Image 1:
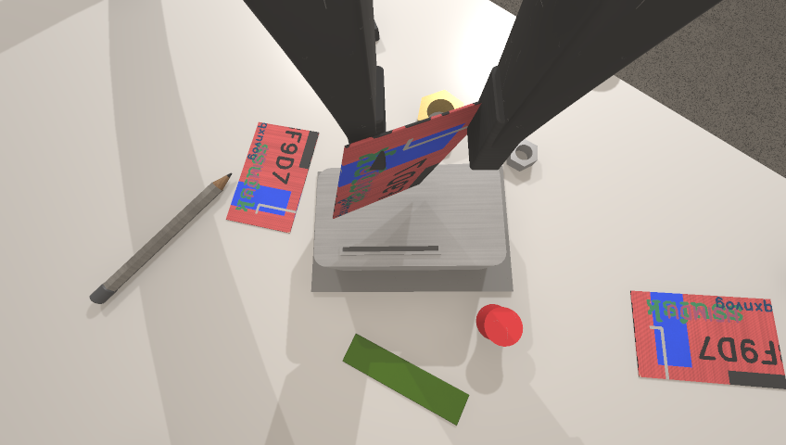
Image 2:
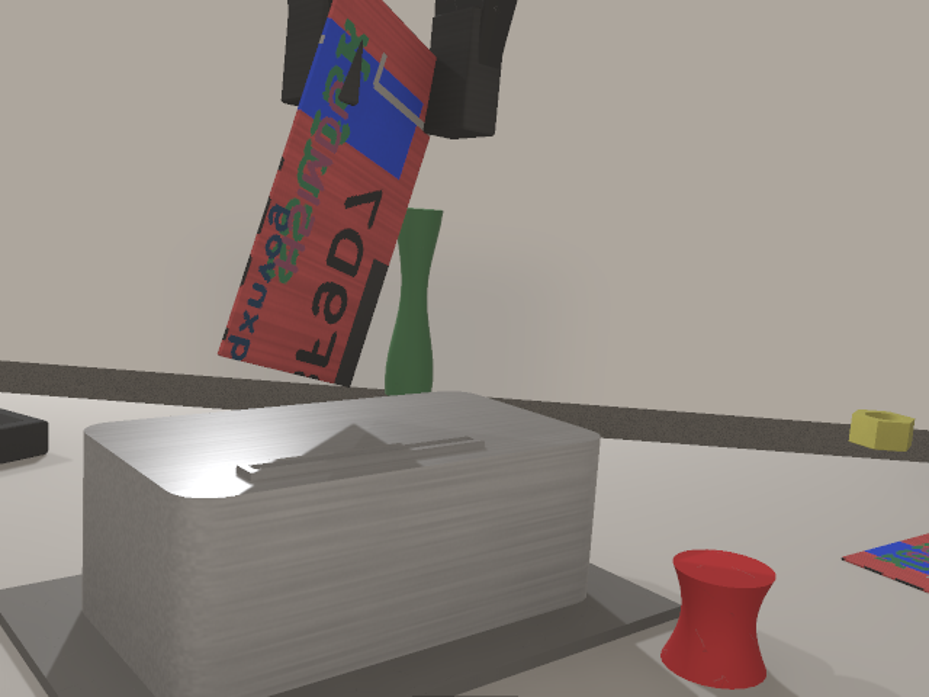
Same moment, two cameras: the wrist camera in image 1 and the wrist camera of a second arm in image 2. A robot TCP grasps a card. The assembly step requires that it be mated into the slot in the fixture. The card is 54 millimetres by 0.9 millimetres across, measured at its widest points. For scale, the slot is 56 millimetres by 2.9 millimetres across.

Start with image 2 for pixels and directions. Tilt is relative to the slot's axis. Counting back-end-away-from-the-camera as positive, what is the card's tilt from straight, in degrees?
9 degrees

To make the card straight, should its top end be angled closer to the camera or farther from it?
It should be angled closer to the camera.

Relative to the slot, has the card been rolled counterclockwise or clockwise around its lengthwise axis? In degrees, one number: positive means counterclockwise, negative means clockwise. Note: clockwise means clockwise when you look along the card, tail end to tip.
26

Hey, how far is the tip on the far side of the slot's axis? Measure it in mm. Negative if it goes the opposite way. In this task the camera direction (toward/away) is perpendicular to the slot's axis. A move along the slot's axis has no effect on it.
19

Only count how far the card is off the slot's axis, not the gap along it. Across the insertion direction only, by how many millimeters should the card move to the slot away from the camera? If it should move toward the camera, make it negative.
-19 mm

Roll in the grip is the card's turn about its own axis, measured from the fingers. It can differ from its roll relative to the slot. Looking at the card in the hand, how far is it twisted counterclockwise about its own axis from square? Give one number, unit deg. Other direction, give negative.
26

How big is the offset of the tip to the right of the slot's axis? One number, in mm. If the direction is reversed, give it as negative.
-18

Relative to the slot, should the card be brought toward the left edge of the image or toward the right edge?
It should be brought toward the right edge.

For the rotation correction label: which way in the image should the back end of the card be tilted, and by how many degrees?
Left, 15°
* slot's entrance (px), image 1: [390, 248]
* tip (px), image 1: [377, 200]
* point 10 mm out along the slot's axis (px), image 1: [388, 246]
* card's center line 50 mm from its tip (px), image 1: [400, 166]
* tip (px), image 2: [290, 373]
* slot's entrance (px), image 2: [370, 451]
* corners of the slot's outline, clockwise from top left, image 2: [247, 465], [467, 436], [475, 439], [254, 469]
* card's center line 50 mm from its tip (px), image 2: [356, 168]
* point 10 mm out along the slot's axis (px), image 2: [373, 406]
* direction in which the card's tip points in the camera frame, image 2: [-0.30, 0.95, -0.05]
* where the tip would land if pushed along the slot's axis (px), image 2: [288, 427]
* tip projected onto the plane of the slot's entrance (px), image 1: [380, 206]
